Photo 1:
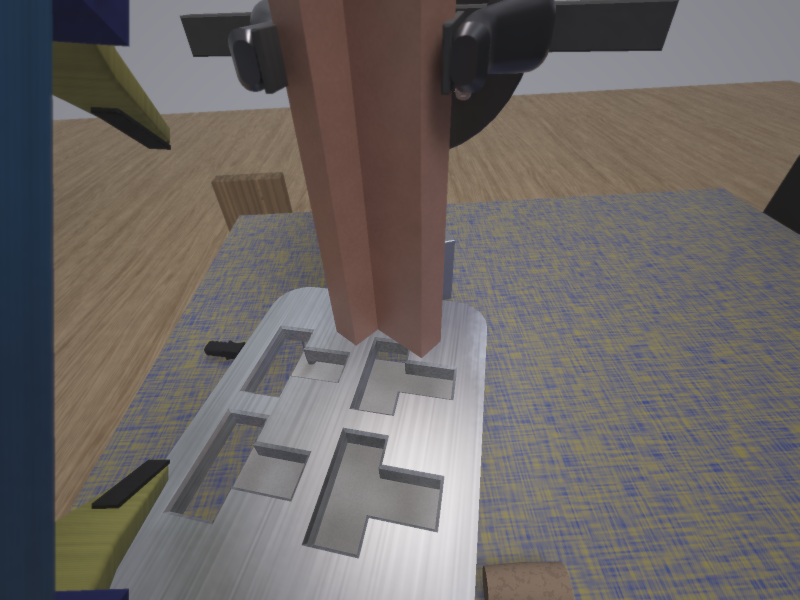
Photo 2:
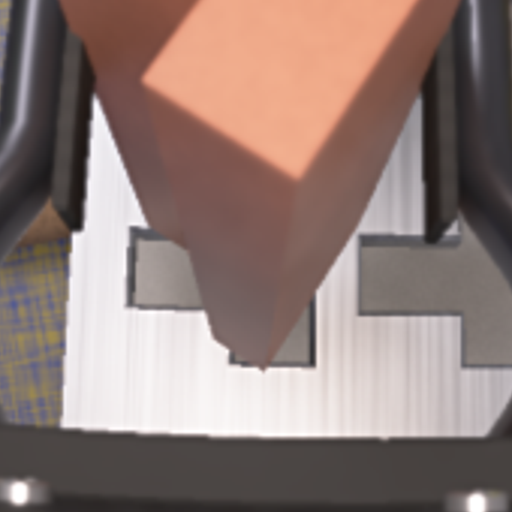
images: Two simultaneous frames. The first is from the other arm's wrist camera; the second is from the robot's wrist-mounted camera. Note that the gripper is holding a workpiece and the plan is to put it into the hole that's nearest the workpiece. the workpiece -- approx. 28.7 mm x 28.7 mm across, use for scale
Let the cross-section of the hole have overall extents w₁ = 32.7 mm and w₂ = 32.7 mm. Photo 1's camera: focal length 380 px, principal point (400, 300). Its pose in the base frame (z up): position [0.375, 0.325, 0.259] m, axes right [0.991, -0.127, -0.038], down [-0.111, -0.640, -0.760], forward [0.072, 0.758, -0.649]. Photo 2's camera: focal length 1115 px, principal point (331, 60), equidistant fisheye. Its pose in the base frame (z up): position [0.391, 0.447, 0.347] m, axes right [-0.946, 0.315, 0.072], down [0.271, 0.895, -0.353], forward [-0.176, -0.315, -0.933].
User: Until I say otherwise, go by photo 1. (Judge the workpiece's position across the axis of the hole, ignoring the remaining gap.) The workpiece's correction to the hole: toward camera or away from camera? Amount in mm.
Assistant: Toward camera, 1.3 mm.
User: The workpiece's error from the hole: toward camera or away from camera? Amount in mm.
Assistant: Away from camera, 1.3 mm.
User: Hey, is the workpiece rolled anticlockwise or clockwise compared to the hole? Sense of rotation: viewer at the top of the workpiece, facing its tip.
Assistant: Clockwise
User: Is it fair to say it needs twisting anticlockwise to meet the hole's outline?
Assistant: Yes
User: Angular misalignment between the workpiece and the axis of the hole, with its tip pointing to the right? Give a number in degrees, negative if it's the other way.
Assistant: 0.0
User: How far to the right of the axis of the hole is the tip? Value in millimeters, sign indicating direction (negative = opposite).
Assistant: -2.9
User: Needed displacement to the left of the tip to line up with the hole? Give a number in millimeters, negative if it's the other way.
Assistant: -2.9
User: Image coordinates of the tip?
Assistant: (397, 328)
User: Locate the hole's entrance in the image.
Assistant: (408, 376)
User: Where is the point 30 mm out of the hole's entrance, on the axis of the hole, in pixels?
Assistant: (406, 316)
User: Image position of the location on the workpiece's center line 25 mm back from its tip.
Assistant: (394, 266)
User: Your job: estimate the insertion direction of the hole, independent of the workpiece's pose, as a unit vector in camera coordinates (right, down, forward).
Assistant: [0.04, 0.76, 0.65]
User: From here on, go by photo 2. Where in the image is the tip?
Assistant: (237, 249)
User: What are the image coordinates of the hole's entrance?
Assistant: (221, 270)
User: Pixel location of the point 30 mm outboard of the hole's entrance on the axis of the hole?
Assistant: (216, 237)
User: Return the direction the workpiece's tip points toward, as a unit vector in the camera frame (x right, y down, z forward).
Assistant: [-0.07, 0.35, 0.93]
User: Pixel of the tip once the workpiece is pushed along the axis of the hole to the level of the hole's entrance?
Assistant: (238, 274)
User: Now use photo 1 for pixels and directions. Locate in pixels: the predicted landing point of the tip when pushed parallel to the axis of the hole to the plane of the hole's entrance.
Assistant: (400, 373)
